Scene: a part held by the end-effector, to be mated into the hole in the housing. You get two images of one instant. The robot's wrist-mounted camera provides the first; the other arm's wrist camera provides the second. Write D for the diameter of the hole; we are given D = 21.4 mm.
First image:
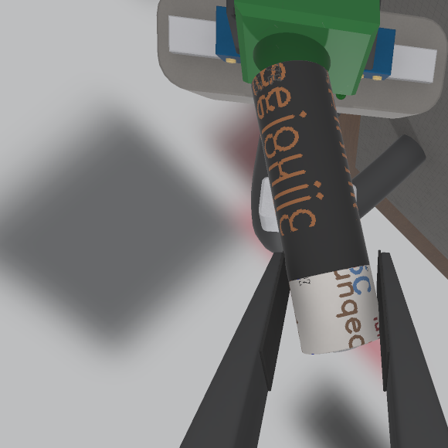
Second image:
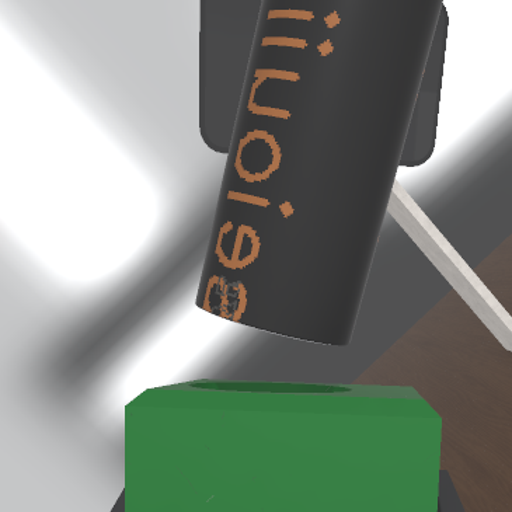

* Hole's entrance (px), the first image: (292, 61)
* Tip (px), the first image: (290, 82)
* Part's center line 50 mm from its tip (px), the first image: (327, 264)
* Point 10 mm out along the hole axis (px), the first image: (290, 92)
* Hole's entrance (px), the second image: (271, 386)
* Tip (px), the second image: (273, 325)
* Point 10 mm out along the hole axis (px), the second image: (273, 309)
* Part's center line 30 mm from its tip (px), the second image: (331, 89)
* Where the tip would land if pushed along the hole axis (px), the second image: (271, 386)
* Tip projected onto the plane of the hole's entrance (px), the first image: (291, 56)
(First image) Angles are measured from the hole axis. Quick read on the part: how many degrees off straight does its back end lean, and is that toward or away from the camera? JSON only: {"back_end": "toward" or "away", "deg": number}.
{"back_end": "away", "deg": 6}
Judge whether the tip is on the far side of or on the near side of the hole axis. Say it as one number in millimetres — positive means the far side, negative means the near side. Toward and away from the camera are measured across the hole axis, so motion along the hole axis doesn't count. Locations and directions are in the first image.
-2.0
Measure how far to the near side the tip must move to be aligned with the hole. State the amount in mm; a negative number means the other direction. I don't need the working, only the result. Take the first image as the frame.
-2.0
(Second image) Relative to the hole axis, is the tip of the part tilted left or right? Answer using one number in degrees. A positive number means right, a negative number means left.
-12
